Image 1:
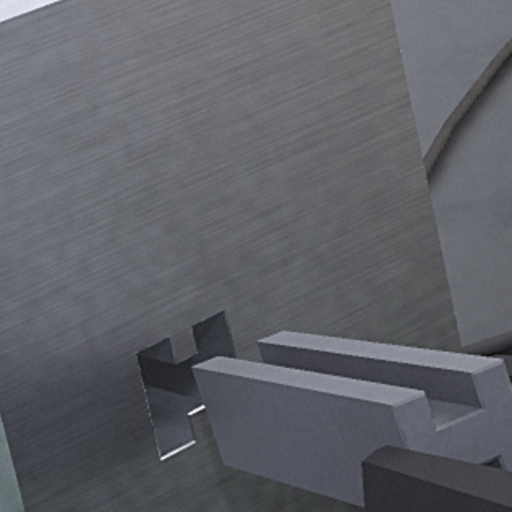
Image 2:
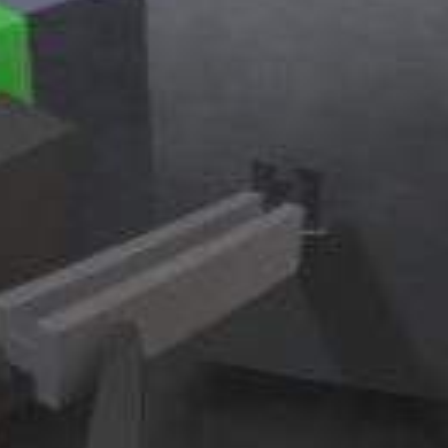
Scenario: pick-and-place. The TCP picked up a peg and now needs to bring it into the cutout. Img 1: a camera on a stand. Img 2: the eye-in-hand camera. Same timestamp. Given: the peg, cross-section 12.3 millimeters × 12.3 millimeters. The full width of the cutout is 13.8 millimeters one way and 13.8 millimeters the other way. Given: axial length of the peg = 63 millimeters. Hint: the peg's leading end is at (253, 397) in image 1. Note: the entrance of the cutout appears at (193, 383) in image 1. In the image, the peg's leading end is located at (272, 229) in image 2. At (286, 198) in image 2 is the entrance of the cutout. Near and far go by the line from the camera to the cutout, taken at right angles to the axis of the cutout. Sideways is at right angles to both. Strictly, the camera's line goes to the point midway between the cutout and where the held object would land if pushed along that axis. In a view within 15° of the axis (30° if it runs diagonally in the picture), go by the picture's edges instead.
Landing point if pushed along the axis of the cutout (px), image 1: (197, 382)
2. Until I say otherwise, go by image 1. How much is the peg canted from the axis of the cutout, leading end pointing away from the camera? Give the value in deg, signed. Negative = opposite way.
+20
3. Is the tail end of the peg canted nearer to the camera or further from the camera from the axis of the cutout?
Nearer
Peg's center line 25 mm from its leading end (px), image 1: (326, 412)
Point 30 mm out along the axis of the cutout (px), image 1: (352, 426)
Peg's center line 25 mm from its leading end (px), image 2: (190, 272)
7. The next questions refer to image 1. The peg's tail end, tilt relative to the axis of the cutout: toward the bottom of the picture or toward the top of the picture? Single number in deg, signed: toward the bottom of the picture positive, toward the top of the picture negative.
-1
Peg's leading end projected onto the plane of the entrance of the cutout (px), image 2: (289, 198)
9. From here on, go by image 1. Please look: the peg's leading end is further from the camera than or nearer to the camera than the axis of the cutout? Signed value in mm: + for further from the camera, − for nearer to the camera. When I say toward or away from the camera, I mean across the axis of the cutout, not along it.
0
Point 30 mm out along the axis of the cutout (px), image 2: (237, 289)
